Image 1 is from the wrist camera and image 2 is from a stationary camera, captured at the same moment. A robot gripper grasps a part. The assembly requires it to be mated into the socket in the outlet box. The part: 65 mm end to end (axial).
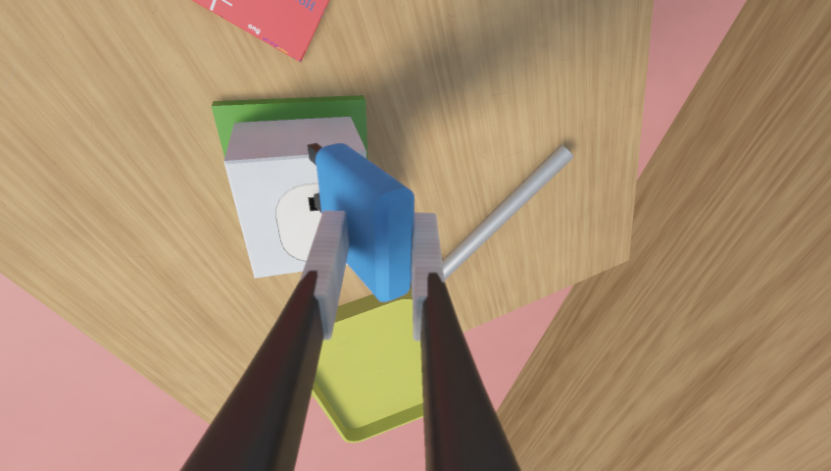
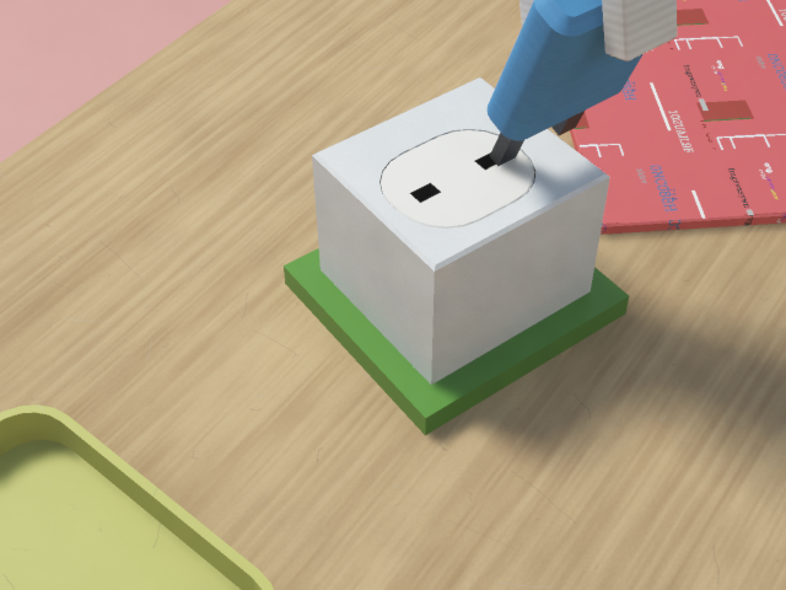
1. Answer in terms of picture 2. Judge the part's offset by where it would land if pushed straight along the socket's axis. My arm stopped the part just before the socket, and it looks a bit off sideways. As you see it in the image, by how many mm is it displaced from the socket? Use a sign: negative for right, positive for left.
-19.5 mm

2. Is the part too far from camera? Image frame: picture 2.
Yes

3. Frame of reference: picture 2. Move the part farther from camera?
No

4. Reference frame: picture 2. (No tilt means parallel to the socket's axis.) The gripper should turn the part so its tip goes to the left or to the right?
So the tip goes to the right.

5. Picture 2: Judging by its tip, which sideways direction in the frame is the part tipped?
Left

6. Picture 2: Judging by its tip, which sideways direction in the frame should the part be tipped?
Right

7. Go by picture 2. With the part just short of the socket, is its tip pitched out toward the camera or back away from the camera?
Back away from the camera

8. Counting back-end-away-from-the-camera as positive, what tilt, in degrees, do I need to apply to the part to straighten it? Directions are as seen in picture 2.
14 degrees

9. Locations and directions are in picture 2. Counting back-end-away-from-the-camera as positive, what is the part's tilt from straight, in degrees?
-14 degrees
